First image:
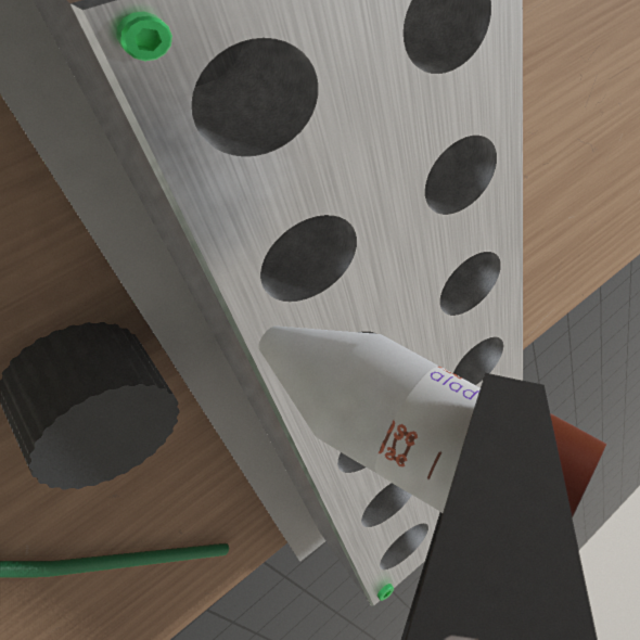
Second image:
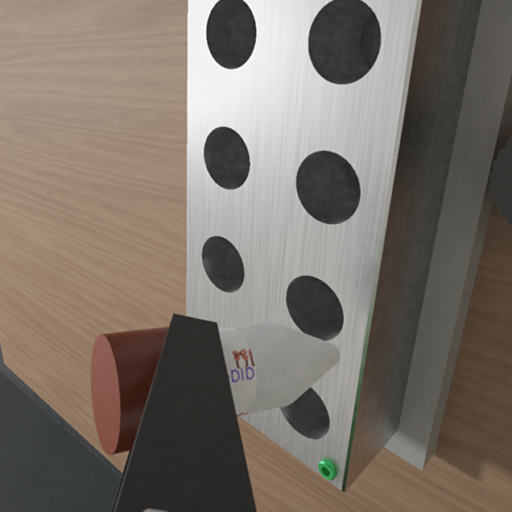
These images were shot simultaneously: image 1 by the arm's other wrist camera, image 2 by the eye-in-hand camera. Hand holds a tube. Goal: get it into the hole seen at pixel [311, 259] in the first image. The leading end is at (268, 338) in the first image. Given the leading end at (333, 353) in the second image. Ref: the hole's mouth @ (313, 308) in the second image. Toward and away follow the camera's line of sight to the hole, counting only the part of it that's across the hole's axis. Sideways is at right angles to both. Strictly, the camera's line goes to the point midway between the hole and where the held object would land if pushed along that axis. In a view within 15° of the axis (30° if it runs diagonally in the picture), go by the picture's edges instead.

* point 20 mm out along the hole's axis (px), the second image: (266, 339)
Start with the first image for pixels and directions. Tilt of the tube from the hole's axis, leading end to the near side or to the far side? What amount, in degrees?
near side, 13 degrees
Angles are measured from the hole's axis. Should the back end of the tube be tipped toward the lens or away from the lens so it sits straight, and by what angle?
Toward the lens, 13°
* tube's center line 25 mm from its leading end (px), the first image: (401, 414)
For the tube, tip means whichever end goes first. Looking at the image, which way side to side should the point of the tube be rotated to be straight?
Right
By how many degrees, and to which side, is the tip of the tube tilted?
18° to the left
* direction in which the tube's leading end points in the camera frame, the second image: [0.88, 0.01, 0.47]
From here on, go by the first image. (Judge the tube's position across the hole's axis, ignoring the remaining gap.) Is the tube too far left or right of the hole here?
left
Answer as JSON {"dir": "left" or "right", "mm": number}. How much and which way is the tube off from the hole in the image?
{"dir": "left", "mm": 13.3}
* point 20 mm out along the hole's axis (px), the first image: (373, 326)
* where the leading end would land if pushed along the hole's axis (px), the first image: (235, 296)
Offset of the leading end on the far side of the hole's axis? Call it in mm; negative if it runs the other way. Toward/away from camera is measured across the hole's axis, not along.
-4.0
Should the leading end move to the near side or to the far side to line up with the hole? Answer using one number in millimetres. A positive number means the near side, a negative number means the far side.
-4.0
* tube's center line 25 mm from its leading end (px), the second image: (241, 369)
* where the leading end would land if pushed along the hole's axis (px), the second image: (358, 333)
